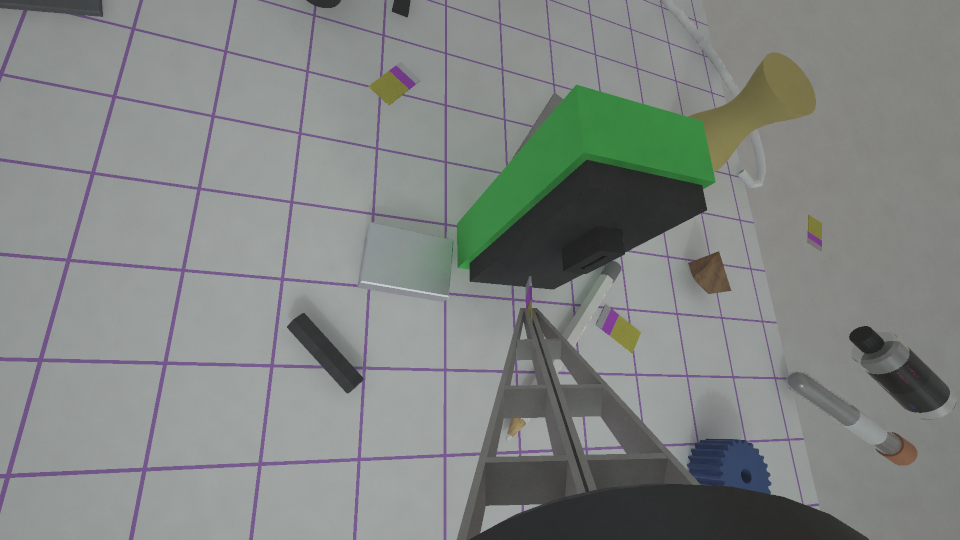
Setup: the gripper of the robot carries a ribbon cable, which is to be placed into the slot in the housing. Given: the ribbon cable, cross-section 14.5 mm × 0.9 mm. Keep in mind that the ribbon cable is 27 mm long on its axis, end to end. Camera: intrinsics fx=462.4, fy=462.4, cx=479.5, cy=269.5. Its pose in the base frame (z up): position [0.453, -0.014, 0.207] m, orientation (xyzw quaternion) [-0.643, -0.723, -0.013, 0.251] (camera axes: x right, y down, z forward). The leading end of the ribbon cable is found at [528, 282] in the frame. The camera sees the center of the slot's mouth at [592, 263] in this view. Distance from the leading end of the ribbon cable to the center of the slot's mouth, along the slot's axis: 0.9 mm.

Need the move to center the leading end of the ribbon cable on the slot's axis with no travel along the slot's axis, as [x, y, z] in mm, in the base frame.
[-1.1, 13.3, 26.2]

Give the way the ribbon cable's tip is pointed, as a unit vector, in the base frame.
[-1.00, -0.04, -0.01]

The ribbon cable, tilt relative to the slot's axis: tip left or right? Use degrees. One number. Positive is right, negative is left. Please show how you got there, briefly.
Tip at [528, 282]
10 mm back along its center line: [529, 305]
If it were straight, that would be at [529, 305]
The difference has a component of 0.7 px left
At about 2.48 px/mm, that's 0.7 / 2.48 = 0.3 mm
Its back end leans asin(0.3 / 10) = 2° that way, so its tip points right
=> 2

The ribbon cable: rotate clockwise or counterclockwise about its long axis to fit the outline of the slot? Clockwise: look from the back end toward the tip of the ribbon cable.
Clockwise

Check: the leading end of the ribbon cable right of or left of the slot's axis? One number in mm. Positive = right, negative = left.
-25.4

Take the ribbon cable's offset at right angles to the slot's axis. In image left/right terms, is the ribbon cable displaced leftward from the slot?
Yes

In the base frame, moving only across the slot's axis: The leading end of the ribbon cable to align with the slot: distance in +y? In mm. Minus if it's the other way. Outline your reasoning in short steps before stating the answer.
Move right ≈ 25.4 mm, along [-0.07, 0.84, 0.54]
Move away from the camera ≈ -14.7 mm, along [-0.04, 0.54, -0.84]
y: 25.4 × 0.84 + -14.7 × 0.54 = 13.4 mm
=> 13.4

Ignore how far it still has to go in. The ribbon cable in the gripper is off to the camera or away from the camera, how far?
Away from the camera, 14.7 mm.

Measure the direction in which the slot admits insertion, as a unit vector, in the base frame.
[-1.00, -0.08, 0.00]

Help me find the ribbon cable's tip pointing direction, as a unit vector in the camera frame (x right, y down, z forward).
[0.01, -0.94, 0.35]

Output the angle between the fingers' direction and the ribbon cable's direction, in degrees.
49°

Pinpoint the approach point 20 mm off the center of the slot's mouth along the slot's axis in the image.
[598, 315]

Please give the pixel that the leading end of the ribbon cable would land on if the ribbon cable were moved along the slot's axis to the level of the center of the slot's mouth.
[528, 280]

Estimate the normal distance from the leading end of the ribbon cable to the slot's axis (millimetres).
29.4 mm
